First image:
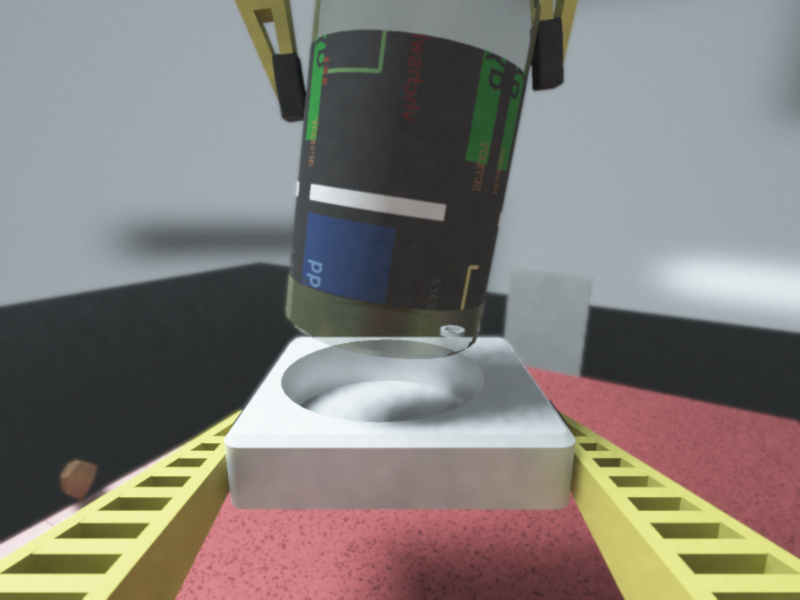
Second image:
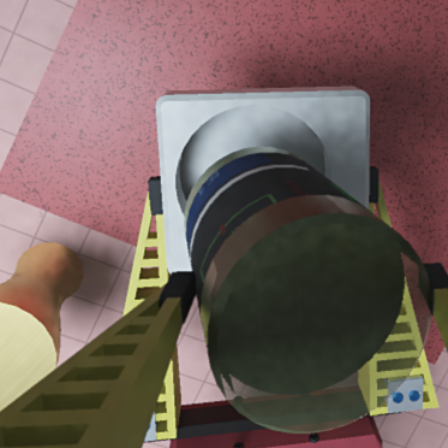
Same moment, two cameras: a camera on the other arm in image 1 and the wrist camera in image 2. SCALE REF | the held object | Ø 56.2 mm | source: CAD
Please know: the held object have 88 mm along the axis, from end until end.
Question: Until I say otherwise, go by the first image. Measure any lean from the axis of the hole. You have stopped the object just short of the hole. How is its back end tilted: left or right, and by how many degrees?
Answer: Right, 8°

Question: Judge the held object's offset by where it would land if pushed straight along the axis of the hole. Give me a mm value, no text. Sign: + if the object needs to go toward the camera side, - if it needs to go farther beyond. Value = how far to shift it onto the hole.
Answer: -8.6
